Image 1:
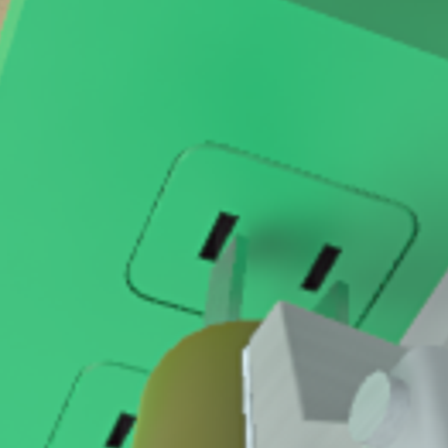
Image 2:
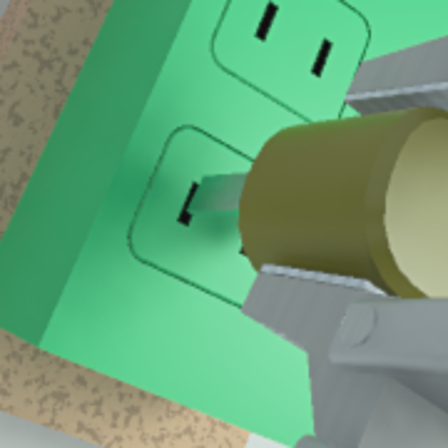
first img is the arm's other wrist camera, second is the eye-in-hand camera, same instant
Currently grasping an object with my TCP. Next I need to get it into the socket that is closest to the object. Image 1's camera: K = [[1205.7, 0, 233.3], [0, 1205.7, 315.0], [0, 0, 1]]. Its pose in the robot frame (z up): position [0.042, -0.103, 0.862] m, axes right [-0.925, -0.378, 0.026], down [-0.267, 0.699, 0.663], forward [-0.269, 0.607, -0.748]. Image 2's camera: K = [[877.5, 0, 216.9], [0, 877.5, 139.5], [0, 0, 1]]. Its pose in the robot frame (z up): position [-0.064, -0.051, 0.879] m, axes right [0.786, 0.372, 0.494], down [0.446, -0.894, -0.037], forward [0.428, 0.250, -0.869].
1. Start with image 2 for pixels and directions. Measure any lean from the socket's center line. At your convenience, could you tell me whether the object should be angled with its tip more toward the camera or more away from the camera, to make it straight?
Away
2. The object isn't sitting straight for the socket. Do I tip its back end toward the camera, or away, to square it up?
Toward
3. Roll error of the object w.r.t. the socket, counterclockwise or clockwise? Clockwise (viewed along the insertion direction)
Clockwise
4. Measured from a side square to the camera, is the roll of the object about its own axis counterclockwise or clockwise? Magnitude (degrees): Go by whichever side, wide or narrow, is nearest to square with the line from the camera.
Clockwise, 30°
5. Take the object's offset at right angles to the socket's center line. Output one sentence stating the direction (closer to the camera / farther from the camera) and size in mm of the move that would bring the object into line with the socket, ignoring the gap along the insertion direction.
Move it 1.0 mm farther from the camera.
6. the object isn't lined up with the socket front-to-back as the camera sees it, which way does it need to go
back, away from the camera
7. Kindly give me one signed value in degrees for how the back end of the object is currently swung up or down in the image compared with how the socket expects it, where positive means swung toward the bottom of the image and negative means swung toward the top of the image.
-3°
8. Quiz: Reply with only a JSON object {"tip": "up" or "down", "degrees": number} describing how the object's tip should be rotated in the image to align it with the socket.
{"tip": "up", "degrees": 3}
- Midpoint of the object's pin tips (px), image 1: (280, 275)
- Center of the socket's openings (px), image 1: (269, 253)
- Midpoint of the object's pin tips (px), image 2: (225, 215)
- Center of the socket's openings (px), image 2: (221, 220)
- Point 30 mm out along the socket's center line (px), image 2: (334, 229)
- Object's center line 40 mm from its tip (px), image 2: (419, 213)
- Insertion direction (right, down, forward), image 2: [-0.49, 0.04, 0.87]
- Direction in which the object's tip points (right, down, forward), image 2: [-0.59, 0.08, 0.81]
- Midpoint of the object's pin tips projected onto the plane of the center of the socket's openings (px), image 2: (216, 215)
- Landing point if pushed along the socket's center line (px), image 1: (278, 258)
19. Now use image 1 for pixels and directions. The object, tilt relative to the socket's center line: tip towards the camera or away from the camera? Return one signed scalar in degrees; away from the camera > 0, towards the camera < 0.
-2
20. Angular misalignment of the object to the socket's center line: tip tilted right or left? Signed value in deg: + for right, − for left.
6
